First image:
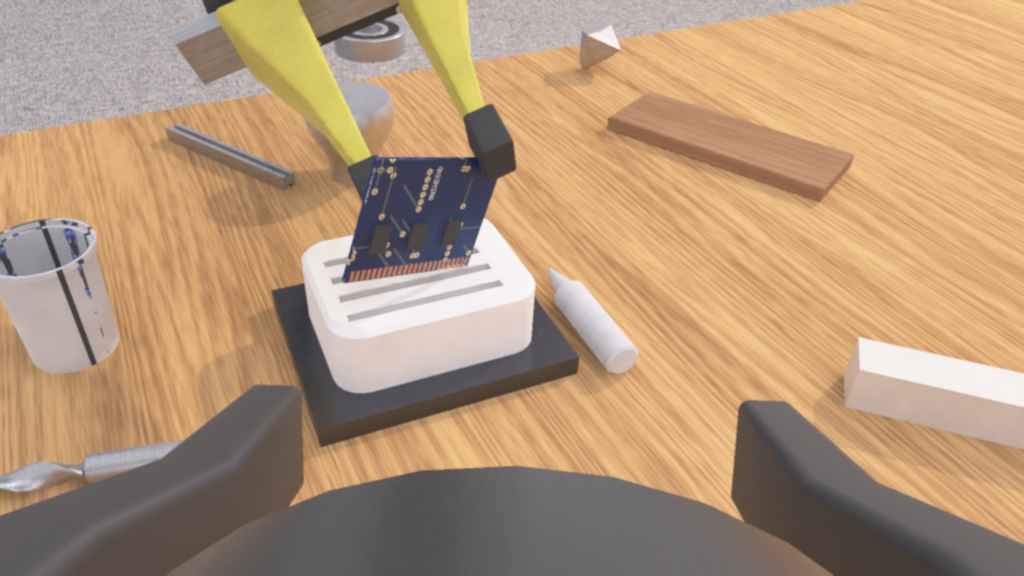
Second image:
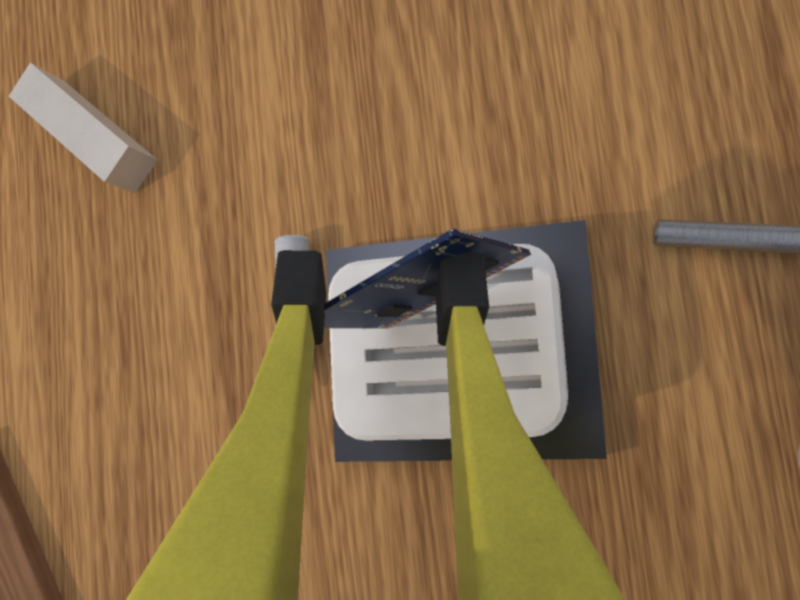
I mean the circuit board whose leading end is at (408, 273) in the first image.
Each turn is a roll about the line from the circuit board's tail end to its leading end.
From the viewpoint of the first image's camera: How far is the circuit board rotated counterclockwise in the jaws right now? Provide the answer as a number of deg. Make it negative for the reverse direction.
+23
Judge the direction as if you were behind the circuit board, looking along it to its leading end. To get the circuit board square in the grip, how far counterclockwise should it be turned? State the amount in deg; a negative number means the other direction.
-23
